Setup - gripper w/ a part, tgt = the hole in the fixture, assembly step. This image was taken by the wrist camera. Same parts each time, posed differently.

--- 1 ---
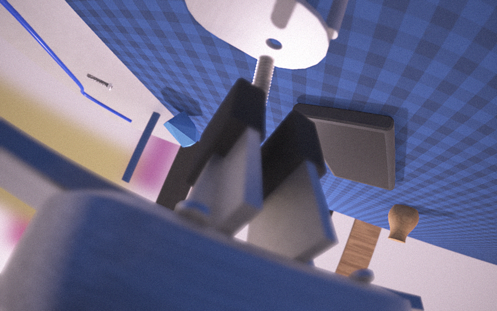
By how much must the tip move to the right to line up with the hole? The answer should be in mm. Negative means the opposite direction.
0

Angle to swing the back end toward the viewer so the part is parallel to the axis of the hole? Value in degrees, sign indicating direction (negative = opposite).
+2
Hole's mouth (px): [273, 44]
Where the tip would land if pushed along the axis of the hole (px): [273, 44]
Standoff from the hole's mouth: 7 mm

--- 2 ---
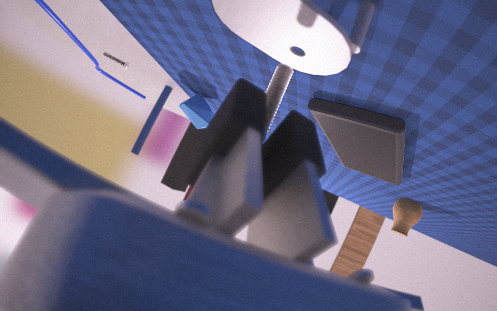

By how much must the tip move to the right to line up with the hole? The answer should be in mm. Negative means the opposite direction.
+1

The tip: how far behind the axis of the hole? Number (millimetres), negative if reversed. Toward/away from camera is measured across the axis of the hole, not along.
-1

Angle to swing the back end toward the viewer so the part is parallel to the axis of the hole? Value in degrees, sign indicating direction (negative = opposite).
-4
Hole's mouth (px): [297, 51]
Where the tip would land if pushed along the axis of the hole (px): [295, 48]
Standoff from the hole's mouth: 9 mm

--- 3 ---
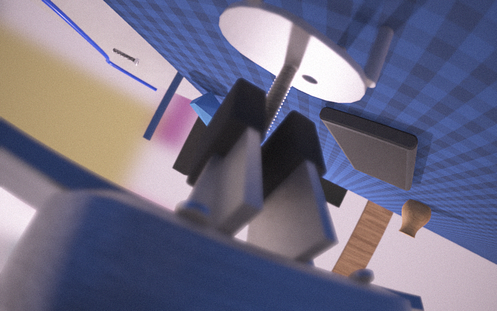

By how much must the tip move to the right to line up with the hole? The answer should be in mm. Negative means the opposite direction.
+8

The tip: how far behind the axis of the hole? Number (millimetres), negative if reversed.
-3

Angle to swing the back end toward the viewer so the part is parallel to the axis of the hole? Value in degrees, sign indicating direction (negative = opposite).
0
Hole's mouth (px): [309, 79]
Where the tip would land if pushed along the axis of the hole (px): [291, 66]
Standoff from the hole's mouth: 0 mm
